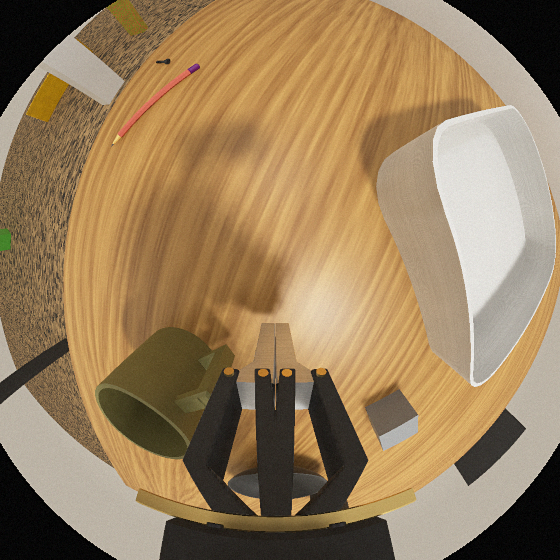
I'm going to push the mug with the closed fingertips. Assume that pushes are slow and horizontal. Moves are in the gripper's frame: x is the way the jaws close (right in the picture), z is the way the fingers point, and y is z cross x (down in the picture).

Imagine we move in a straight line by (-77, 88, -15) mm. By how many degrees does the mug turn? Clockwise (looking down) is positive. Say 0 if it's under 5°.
60
